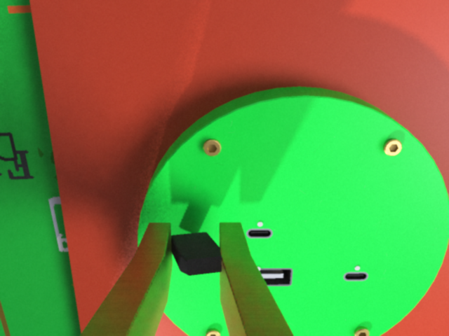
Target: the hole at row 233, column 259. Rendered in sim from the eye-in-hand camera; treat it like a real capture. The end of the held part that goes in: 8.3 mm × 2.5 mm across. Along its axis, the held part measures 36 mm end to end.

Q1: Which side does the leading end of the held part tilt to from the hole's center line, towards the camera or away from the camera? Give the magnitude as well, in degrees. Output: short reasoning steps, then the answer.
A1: Leading end at [186, 236]
30 mm back along its center line: [201, 260]
If it were straight, that would be at [180, 286]
The difference has a component of 21.8 px towards the camera
At about 2.59 px/mm, that's 21.8 / 2.59 = 8.4 mm
Its tail end leans asin(8.4 / 30) = 16° that way, so its leading end points away from the camera
Final answer: 16 degrees away

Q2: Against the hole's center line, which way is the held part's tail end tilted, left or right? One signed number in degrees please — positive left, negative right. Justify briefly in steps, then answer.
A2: Leading end at [186, 236]
30 mm back along its center line: [201, 260]
If it were straight, that would be at [180, 286]
The difference has a component of 21.6 px right
At about 3.14 px/mm, that's 21.6 / 3.14 = 6.9 mm
Its tail end leans asin(6.9 / 30) = 13° that way, so its leading end points left
Final answer: -13
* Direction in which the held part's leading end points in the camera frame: [-0.24, -0.10, 0.97]
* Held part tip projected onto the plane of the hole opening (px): [186, 235]
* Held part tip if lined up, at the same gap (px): [259, 235]
